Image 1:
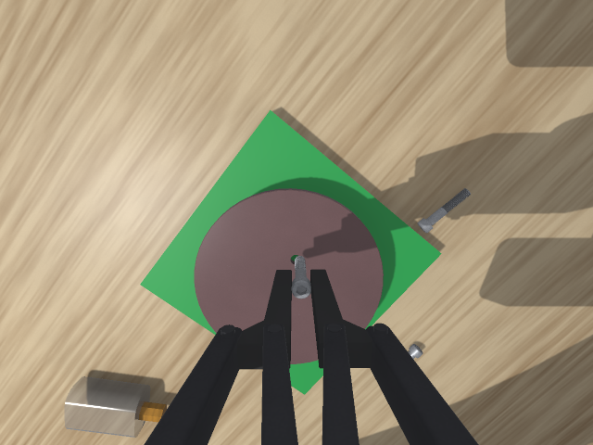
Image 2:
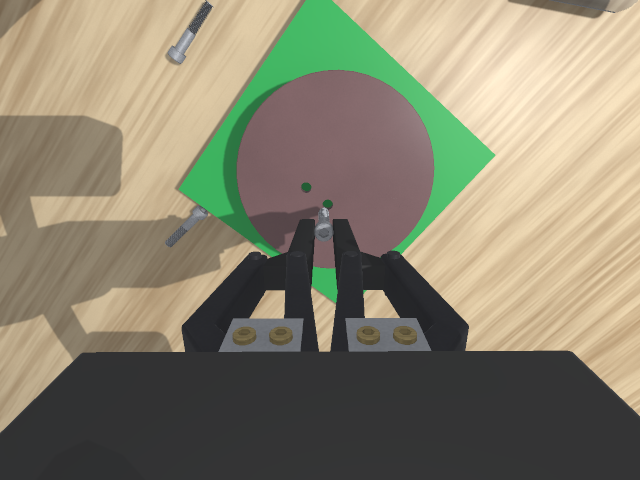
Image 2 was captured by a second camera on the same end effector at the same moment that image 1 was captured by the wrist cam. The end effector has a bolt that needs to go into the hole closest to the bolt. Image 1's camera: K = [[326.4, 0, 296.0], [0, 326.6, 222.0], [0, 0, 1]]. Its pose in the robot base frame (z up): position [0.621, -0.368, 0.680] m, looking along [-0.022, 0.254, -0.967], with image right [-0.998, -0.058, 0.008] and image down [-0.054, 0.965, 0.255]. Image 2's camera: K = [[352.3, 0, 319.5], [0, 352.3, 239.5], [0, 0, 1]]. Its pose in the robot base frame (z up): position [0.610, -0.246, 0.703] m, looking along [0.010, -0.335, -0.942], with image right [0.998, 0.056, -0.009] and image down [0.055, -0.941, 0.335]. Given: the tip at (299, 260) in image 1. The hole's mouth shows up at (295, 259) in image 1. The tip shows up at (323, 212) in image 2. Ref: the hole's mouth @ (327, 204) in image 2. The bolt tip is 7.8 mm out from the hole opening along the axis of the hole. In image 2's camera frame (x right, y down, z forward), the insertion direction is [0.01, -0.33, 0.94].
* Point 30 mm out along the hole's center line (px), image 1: (296, 281)
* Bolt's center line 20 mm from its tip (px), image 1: (300, 274)
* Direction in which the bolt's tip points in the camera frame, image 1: [-0.01, -0.25, 0.97]
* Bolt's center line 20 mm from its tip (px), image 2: (323, 222)
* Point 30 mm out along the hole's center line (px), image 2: (328, 218)
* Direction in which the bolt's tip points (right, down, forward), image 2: [0.01, -0.33, 0.94]
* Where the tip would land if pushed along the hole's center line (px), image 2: (323, 209)
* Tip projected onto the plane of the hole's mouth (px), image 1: (299, 255)

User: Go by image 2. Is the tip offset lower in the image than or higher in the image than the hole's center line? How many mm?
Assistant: 2.7 mm lower

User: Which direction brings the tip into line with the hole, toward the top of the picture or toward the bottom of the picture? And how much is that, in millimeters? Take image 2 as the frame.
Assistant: 2.7 mm up

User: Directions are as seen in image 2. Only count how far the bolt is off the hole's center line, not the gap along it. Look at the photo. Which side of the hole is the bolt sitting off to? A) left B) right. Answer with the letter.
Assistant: A

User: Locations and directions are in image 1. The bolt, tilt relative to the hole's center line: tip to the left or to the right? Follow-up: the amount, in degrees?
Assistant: 0°
